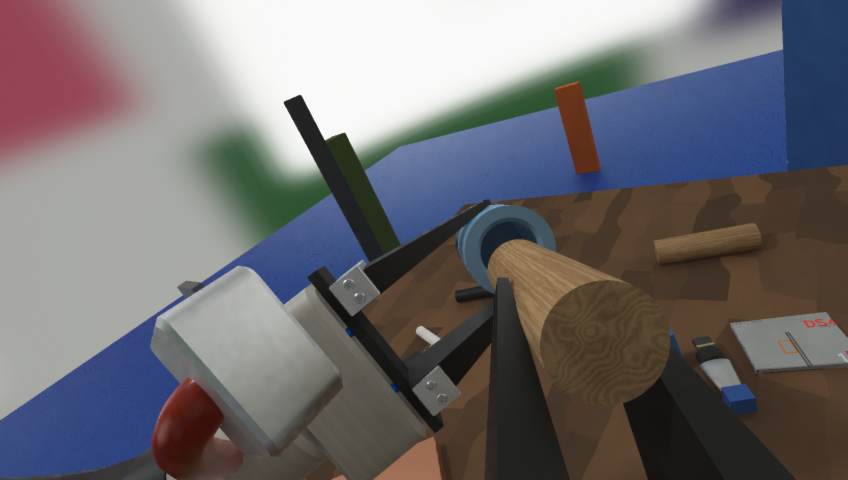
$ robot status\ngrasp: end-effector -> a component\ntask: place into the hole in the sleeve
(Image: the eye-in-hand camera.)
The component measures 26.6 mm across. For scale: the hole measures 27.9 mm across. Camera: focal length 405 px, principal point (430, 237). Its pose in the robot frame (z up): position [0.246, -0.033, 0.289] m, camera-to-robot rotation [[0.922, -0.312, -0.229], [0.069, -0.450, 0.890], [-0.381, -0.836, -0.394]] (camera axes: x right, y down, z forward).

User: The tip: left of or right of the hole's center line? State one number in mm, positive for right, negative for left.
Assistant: 0

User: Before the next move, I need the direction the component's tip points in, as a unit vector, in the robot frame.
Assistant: [-0.18, 0.93, -0.33]

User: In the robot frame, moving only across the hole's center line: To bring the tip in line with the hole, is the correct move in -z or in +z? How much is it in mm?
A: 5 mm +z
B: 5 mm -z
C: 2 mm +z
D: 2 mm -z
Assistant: A

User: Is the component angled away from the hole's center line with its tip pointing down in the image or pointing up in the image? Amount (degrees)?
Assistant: 0 degrees

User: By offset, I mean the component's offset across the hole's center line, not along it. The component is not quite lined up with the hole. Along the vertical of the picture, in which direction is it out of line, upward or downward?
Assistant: Downward

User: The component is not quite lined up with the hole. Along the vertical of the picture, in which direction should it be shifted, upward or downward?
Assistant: Upward

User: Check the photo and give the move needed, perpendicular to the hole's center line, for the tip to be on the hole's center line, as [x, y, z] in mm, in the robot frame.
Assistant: [2.4, 2.2, 4.9]

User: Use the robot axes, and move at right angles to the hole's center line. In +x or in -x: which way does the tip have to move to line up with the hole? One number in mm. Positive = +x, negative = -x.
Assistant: 2

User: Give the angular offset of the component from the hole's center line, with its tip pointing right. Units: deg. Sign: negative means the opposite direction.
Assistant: 2

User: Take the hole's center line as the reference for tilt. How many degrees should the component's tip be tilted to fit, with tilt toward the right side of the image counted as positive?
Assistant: -2°

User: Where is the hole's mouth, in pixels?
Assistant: (510, 251)

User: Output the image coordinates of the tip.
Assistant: (518, 270)

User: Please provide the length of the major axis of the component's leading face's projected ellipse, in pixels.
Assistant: 62 px

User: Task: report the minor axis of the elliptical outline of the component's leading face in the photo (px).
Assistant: 61 px

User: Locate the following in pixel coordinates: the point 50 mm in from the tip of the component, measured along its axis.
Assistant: (550, 297)

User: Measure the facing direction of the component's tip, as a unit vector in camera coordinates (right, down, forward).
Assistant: [0.02, -0.09, 1.00]

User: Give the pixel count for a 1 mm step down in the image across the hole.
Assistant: 2.1

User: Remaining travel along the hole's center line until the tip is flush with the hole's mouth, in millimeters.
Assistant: Unclear when looking along the axis: probably 3 to 24 mm. A look from the side would help.

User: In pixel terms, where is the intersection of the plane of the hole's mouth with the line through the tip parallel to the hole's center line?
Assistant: (509, 263)

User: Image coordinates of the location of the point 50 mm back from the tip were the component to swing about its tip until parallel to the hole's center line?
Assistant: (557, 297)
